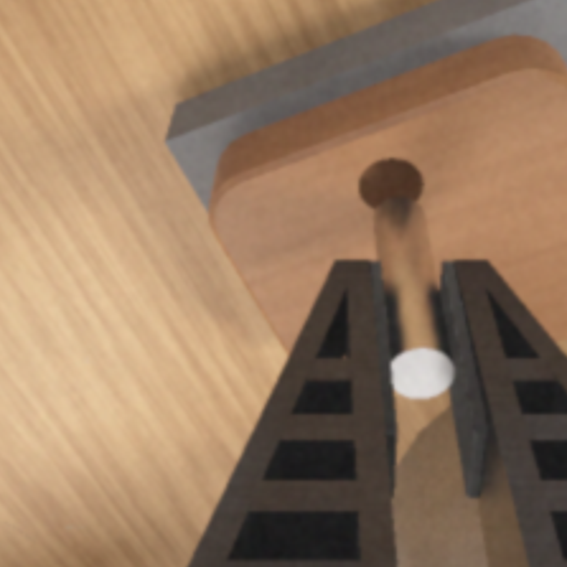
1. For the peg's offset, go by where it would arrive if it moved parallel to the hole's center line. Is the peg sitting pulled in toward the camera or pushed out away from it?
Pushed out away from the camera, 6.0 mm.
